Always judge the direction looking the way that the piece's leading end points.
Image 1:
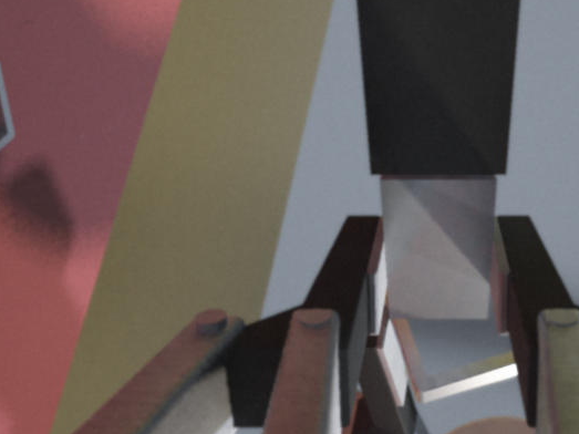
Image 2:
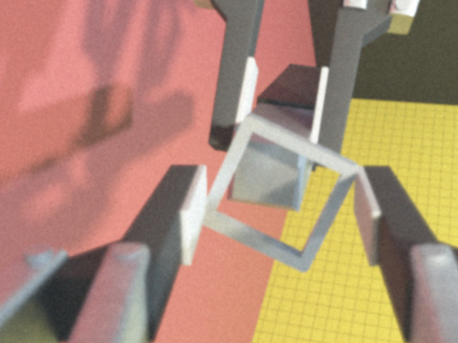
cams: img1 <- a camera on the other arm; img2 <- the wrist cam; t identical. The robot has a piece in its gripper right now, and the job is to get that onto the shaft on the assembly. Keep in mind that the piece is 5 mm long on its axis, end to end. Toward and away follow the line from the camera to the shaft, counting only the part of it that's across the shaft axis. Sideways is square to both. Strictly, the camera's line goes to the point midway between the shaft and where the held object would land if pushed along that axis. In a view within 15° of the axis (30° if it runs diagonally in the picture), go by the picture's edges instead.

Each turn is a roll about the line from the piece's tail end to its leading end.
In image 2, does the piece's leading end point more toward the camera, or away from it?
away
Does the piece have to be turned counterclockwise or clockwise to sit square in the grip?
counterclockwise
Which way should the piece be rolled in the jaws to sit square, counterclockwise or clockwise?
counterclockwise
